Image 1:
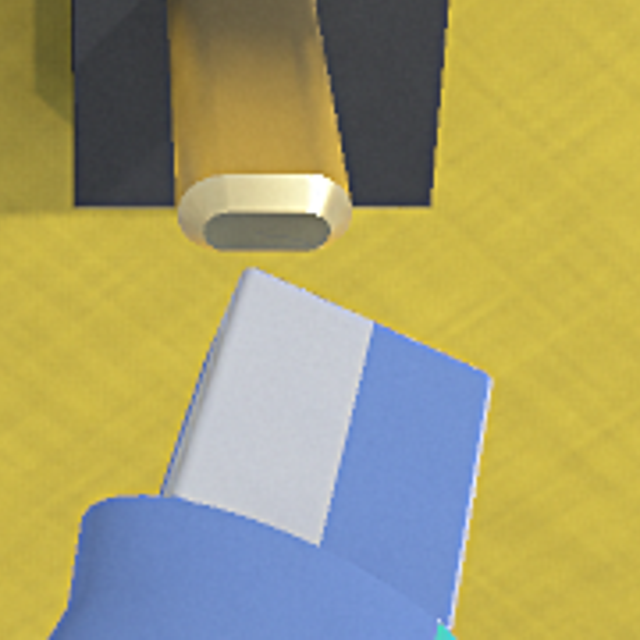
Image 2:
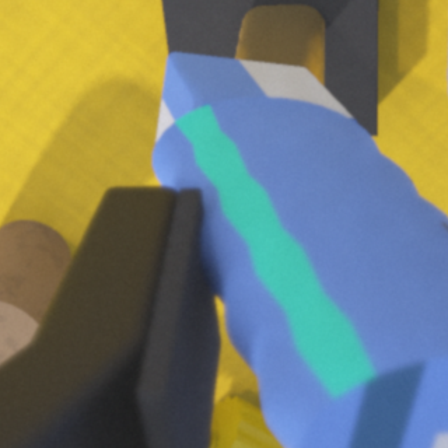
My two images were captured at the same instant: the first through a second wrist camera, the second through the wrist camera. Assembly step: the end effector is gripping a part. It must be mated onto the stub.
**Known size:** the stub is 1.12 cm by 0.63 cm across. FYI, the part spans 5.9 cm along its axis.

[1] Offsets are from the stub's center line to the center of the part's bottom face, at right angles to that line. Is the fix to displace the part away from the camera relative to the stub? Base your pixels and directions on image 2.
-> Yes
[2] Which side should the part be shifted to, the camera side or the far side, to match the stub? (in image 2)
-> The far side, 2.7 mm.
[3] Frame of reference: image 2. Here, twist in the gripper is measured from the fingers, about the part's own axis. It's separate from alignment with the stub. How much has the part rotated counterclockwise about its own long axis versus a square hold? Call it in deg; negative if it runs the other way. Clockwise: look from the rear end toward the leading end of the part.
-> -14
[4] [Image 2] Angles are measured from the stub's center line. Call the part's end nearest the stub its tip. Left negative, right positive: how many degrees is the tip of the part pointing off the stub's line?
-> -17°
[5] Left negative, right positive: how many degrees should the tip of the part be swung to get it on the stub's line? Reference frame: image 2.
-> 17°
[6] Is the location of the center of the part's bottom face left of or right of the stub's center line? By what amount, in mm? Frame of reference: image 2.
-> Left, 4.7 mm
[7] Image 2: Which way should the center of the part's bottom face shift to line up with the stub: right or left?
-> Right
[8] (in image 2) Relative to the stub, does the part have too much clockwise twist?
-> Yes.
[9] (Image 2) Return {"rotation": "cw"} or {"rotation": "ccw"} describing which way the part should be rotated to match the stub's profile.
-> {"rotation": "ccw"}
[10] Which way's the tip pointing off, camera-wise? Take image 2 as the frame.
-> Away from the camera.
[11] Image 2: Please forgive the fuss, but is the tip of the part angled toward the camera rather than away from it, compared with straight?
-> No
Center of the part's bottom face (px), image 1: (343, 370)
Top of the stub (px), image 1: (266, 231)
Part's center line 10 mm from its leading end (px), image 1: (306, 517)
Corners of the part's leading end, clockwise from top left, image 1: (246, 260), (497, 373), (437, 477), (201, 367)
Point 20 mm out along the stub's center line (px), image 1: (299, 509)
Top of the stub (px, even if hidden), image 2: (275, 106)
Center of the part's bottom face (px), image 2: (232, 106)
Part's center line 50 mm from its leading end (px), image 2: (408, 360)
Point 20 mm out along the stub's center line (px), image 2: (266, 194)
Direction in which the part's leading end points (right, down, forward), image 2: [-0.33, -0.50, 0.80]
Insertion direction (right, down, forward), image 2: [-0.01, -0.60, 0.80]
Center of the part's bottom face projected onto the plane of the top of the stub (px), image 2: (237, 77)
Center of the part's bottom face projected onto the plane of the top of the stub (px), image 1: (328, 275)
